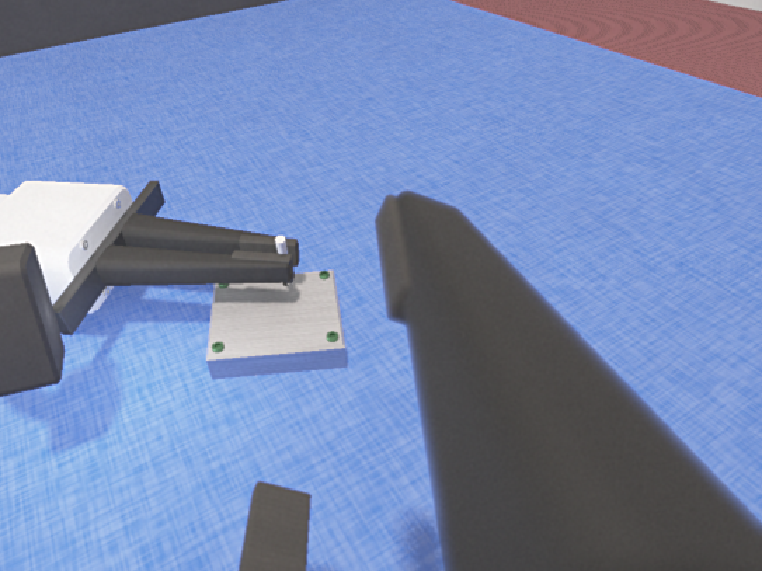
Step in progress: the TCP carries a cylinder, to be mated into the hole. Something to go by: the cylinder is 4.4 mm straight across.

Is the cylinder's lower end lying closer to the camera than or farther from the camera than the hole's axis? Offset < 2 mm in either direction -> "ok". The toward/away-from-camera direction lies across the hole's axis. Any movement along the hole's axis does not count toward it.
ok

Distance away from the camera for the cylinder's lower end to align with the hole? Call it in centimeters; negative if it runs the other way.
0.02

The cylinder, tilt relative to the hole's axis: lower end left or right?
right

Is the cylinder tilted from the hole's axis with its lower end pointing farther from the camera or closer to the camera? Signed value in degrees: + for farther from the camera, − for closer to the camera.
13

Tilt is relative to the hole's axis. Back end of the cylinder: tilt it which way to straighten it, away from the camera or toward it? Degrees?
Away from the camera, 13°
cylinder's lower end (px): (289, 282)
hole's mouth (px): (287, 282)
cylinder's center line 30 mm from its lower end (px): (281, 246)
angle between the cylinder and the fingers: 91°
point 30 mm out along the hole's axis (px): (282, 236)
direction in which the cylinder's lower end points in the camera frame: [0.07, 0.53, 0.85]
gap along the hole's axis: 0.04 cm
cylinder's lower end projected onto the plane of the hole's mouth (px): (289, 283)
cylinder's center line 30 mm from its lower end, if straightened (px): (283, 235)
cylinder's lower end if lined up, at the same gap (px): (287, 282)
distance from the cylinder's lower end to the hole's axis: 0.10 cm
